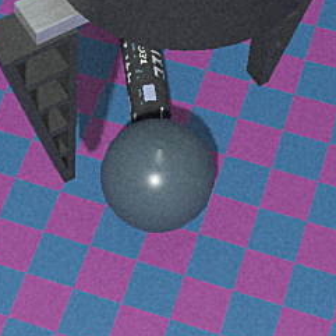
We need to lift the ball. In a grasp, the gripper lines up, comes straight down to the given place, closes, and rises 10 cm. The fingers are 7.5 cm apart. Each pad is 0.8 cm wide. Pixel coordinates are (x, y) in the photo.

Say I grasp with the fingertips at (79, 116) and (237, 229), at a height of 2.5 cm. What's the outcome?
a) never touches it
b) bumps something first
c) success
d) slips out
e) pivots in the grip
c
